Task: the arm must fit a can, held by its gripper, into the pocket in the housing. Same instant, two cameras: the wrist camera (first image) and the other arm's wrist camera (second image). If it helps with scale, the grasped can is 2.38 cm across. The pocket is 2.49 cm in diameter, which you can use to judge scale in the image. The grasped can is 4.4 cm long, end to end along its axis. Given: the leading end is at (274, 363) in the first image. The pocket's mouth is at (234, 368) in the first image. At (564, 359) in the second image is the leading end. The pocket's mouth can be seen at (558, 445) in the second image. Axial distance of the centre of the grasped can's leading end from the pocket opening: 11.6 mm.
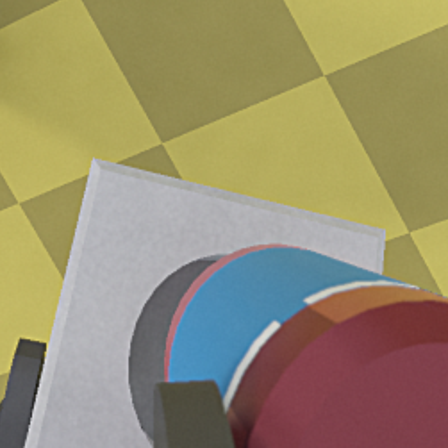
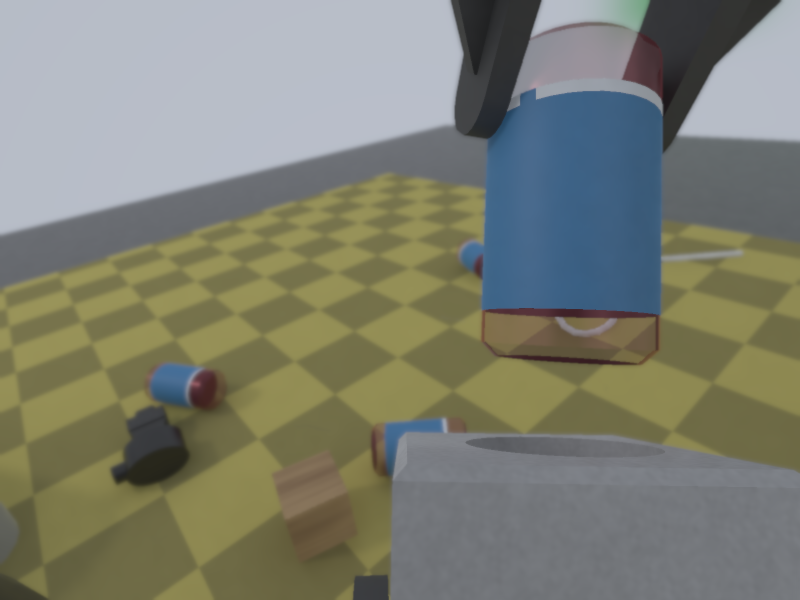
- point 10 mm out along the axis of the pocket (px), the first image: (250, 375)
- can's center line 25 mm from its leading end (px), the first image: (351, 438)
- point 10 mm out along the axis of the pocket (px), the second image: (554, 369)
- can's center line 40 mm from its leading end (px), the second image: (570, 89)
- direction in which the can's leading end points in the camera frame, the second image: [-0.05, 1.00, -0.07]
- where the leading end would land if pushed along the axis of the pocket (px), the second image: (569, 443)
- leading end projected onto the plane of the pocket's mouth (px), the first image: (253, 357)

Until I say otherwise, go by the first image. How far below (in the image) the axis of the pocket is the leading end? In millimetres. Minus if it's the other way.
-1.2

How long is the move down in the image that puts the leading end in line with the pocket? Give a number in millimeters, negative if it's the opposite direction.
+1.2

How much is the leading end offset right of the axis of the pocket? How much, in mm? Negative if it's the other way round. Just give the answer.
+2.3

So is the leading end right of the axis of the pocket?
yes

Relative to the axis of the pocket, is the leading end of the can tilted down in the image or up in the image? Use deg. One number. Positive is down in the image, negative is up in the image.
-8

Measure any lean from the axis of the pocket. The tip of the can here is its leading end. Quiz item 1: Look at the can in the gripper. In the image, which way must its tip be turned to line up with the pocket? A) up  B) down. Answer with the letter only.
B

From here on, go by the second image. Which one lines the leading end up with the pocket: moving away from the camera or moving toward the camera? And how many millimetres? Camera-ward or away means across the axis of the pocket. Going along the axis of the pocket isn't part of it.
toward, 2.3 mm

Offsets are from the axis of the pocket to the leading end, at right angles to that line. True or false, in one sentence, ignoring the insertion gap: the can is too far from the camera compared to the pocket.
True, it is too far from the camera.

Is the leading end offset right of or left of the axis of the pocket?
right

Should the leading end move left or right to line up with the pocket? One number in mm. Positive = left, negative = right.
+1.4

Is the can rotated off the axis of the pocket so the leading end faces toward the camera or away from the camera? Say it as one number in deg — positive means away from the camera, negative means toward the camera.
+7
